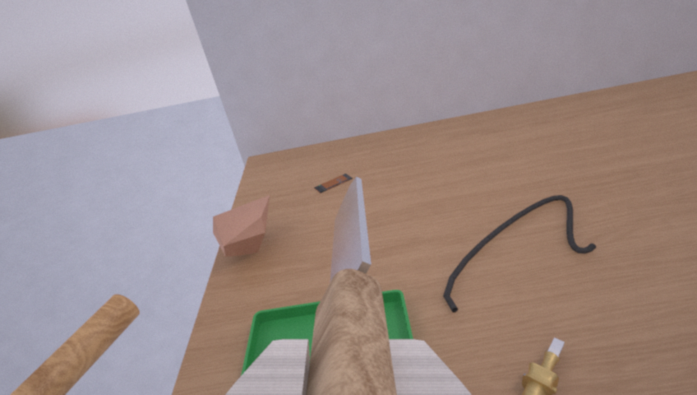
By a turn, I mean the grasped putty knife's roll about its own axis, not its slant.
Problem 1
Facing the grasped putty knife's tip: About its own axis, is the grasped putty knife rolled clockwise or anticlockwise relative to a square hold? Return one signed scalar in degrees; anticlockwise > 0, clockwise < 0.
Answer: 25
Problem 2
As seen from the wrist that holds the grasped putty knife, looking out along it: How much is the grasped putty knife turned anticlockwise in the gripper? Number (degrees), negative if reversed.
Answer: -25
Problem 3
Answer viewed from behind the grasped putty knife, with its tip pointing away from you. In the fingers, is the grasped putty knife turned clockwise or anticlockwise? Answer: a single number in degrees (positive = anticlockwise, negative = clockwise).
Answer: -25
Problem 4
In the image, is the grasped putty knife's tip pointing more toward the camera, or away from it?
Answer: away
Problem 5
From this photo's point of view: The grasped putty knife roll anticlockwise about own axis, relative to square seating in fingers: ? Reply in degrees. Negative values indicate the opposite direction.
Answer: -25
